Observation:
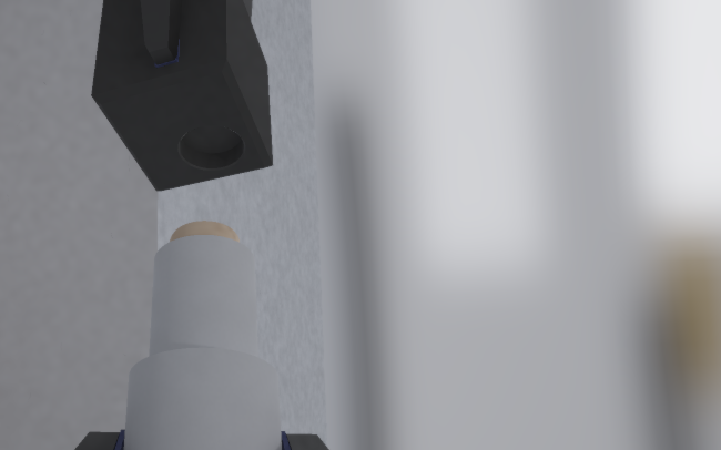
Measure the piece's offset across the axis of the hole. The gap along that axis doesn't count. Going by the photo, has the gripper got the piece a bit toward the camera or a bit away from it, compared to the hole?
A bit toward the camera, 16.9 mm.
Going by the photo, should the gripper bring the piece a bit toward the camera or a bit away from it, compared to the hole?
A bit away from the camera, 16.9 mm.
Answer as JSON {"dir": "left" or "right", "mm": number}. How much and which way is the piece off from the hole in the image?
{"dir": "left", "mm": 1.6}
